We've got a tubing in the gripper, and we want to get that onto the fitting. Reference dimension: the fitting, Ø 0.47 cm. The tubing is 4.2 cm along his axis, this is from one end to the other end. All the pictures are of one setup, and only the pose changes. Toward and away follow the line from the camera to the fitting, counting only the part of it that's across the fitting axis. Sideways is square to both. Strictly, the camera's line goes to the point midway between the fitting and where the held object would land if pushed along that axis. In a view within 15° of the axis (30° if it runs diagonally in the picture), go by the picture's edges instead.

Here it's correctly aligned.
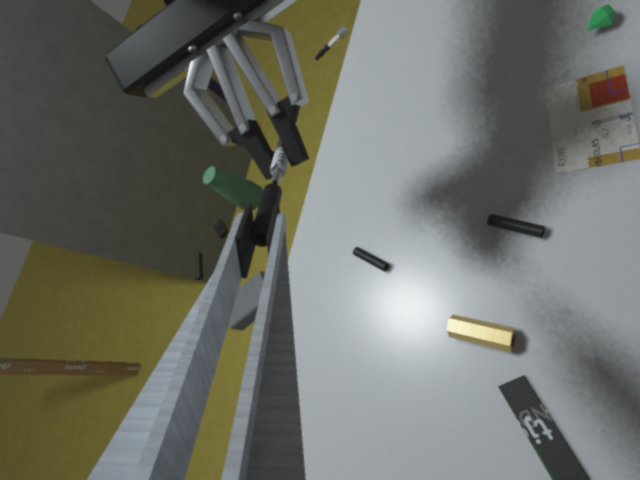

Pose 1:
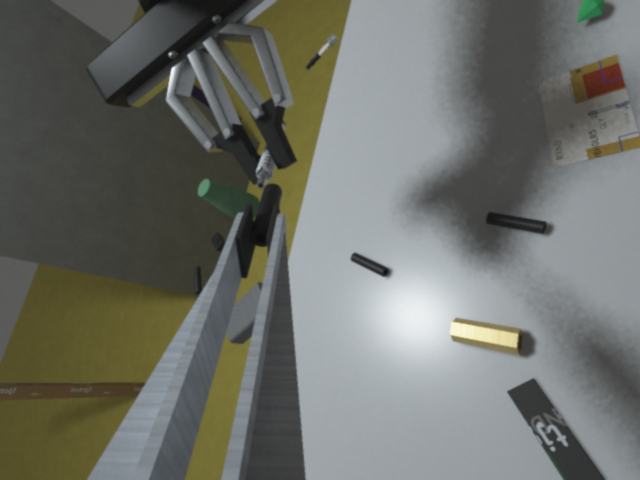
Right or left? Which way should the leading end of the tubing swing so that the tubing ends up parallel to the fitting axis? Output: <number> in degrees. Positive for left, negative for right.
0
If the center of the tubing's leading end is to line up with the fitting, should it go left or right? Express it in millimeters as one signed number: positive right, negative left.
-7.2
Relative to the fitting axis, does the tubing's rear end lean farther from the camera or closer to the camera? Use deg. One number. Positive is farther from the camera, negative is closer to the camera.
2
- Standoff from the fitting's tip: 3.1 mm

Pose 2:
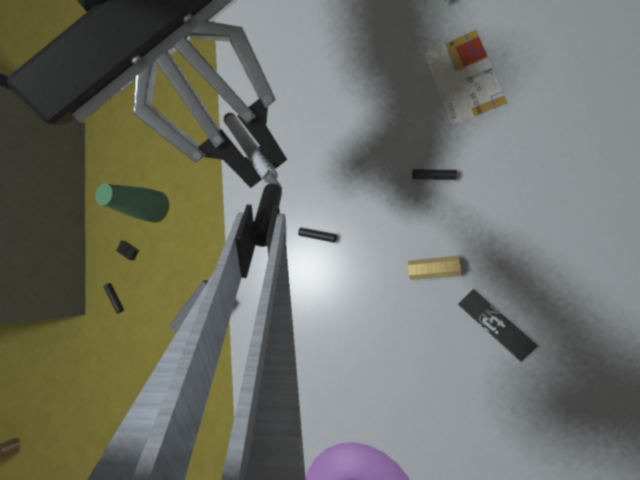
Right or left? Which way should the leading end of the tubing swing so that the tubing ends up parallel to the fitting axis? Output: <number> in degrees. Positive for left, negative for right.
22
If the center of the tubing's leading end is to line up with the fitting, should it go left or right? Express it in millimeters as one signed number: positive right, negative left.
3.6
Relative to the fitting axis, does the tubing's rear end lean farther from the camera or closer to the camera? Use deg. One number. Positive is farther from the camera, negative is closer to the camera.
-16
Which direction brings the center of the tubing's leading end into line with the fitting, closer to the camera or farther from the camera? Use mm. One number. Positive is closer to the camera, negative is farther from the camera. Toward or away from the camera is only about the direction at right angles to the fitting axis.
-5.0
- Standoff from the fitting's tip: 4.8 mm
